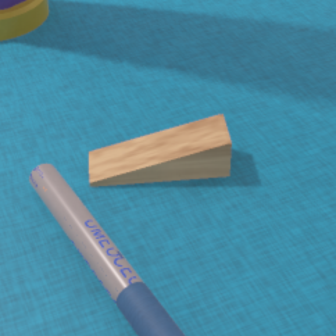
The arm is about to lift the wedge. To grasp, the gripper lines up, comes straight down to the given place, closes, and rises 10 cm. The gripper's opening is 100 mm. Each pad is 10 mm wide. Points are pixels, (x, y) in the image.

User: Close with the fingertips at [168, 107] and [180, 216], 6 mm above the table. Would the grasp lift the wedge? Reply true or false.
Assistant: true
